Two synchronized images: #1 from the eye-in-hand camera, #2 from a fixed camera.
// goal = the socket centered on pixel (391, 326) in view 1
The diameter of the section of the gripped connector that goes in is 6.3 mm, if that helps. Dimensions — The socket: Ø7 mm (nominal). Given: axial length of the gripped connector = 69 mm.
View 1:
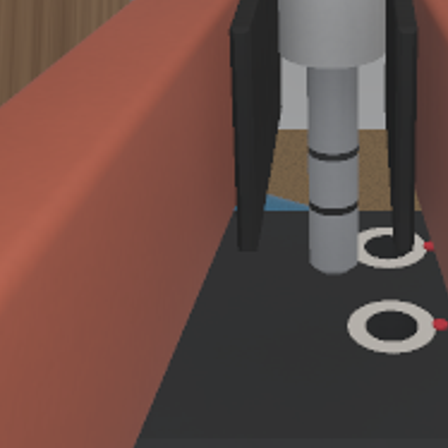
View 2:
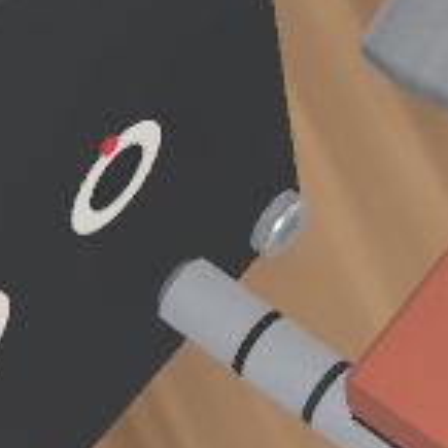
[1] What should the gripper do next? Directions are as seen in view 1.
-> Move the gripped connector 7.5 mm right and 2.4 mm to the near side. Then slide it straight in.
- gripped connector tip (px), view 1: (334, 265)
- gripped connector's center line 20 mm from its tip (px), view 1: (333, 124)
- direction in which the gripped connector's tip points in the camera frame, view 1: [0.00, 0.95, 0.31]
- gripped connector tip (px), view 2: (174, 282)
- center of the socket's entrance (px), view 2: (116, 177)
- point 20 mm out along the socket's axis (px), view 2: (300, 308)
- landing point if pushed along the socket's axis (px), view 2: (108, 235)
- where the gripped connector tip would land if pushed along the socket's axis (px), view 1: (334, 315)
